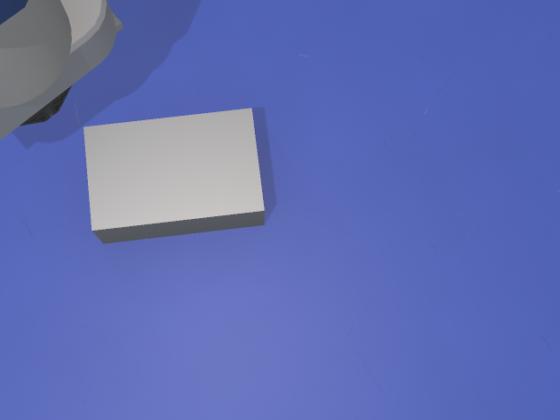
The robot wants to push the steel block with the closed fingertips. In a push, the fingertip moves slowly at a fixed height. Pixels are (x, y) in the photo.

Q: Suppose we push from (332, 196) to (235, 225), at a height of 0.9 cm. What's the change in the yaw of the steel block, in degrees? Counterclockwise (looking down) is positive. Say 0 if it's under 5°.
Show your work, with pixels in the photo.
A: In the photo, it goes mostly left.
The center of mass is at (176, 177).
The push's line passes below the center of mass.
Pushing left, below the center of mass, turns it clockwise.
Answer: -24
